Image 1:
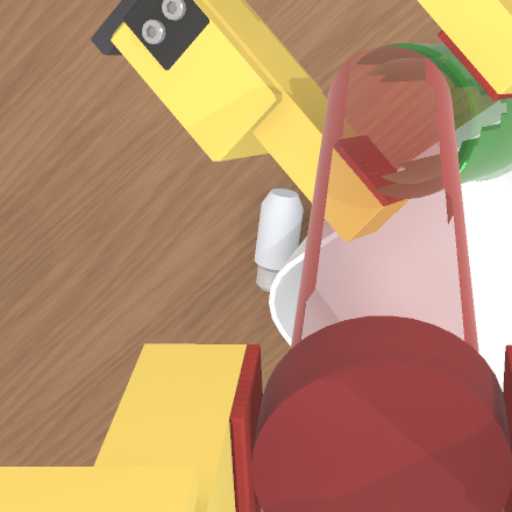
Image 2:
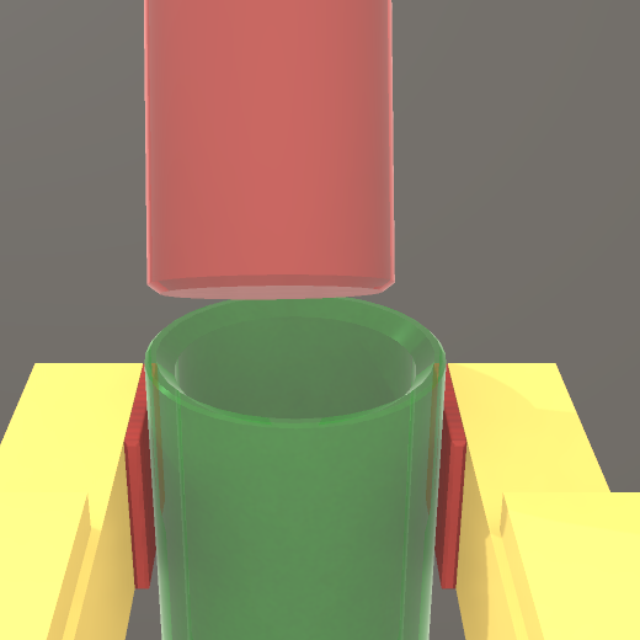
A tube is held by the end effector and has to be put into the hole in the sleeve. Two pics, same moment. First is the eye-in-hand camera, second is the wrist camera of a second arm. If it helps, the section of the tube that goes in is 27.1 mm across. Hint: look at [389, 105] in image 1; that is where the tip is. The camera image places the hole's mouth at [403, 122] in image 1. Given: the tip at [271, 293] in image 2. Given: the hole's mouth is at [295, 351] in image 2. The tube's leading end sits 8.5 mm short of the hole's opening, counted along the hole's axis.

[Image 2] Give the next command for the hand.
Swing the tube's tail end 26.8 degrees toward the camera, pivoting on its tip. Shift the tube 3 mm right and 3 mm away from the camera. Then slide it straight in.
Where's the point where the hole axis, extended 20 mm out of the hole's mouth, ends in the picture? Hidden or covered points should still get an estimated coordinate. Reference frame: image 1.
[371, 127]
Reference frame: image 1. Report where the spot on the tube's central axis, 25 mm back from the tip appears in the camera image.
[388, 151]
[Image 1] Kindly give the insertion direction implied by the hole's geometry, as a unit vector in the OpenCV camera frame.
[0.34, -0.23, 0.91]
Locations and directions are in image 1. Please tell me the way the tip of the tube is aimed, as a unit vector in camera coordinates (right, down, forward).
[0.00, -0.54, 0.84]
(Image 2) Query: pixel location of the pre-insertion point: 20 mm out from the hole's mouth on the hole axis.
[295, 184]
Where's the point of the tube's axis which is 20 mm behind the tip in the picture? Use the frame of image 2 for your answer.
[269, 110]
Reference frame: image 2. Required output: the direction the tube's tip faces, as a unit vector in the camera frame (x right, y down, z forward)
[0.01, 1.00, 0.00]
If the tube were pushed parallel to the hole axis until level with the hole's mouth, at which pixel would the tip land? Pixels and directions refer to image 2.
[272, 362]
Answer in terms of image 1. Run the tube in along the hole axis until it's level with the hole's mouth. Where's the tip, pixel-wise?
[402, 104]
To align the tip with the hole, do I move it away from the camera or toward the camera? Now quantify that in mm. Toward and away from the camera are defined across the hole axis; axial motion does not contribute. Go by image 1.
0 mm
